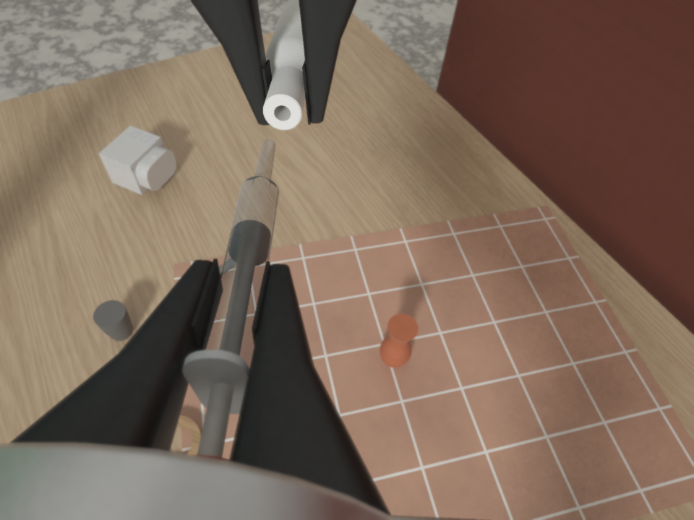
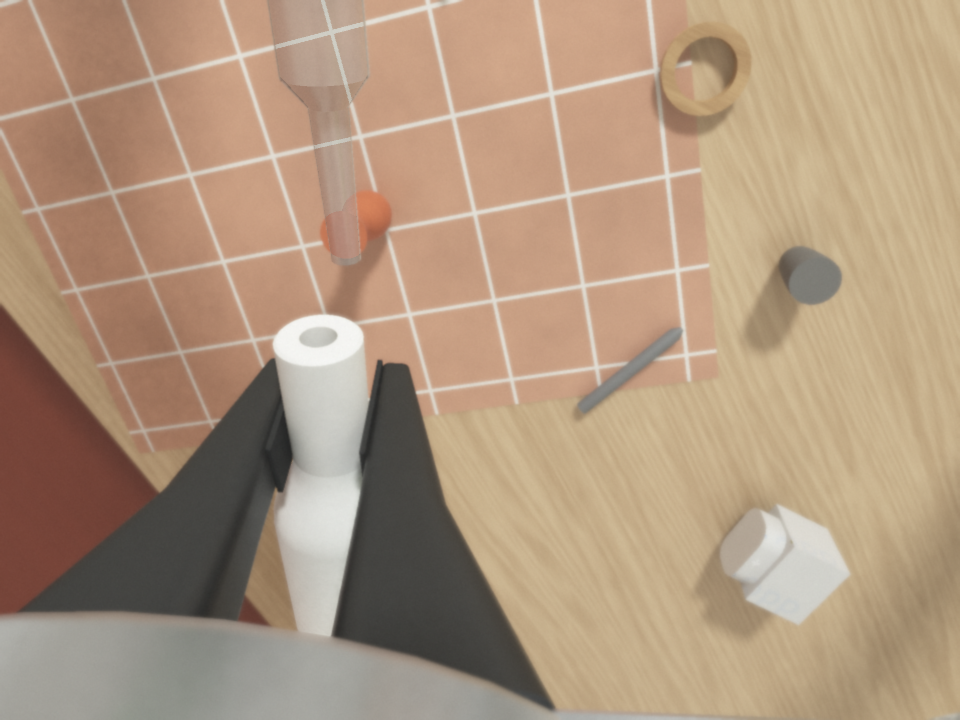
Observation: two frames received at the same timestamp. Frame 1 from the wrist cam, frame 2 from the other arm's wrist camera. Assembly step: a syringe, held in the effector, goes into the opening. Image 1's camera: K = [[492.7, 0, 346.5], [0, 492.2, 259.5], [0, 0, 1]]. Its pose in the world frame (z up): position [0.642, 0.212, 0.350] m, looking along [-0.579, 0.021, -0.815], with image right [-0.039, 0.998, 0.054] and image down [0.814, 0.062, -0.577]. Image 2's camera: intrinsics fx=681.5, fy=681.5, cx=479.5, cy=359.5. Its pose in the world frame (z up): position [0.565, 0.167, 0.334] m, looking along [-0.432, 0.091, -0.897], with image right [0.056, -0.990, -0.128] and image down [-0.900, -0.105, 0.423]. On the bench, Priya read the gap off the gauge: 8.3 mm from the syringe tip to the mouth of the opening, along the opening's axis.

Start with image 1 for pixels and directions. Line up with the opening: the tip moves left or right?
Right
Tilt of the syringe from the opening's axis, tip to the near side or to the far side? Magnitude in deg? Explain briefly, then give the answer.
Tip at (269, 144)
50 mm back along its center line: (242, 282)
If it were straight, that would be at (233, 277)
The difference has a component of 3.6 px to the far side
At about 3.35 px/mm, that's 3.6 / 3.35 = 1.1 mm
Its rear end leans asin(1.1 / 50) = 1° that way, so its tip points to the near side
So: 1 degree to the near side
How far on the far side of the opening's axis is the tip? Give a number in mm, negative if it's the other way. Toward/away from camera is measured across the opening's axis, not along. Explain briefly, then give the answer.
Image 1: tip at (269, 144), opening at (282, 113)
Image 2: tip at (346, 259), opening at (318, 336)
Let g be the gap along the axis, d the offset away from image 1's camera, and s the offset to the right in image 1
s ≈ -1.3 mm
In image 1 it looks 8.8 mm out along the axis: 0.48 g + 0.88 d + 0.01 s = 8.8
In image 2 it looks 8.9 mm out along the axis: 0.83 g + 0.44 d + 0.34 s = 8.9
Solving: g = 8.4 mm, d = 5.5 mm
So: 5.5
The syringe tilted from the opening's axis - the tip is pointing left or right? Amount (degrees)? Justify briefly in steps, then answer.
Tip at (269, 144)
50 mm back along its center line: (242, 282)
If it were straight, that would be at (233, 277)
The difference has a component of 10.4 px right
At about 5.12 px/mm, that's 10.4 / 5.12 = 2.0 mm
Its rear end leans asin(2.0 / 50) = 2° that way, so its tip points left
So: 2 degrees left
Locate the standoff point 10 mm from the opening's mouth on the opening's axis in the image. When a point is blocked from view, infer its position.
(277, 131)
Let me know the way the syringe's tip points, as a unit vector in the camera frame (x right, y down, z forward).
[0.00, -0.72, 0.69]
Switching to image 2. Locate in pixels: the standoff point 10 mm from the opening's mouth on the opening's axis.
(308, 263)
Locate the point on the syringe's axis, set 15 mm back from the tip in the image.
(331, 132)
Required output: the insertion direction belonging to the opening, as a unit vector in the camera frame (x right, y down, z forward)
[-0.03, 0.81, 0.59]
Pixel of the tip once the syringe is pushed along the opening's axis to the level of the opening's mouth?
(351, 317)
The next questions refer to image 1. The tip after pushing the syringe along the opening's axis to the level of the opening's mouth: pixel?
(273, 128)
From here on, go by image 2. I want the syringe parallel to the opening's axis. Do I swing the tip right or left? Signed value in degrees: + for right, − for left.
-1
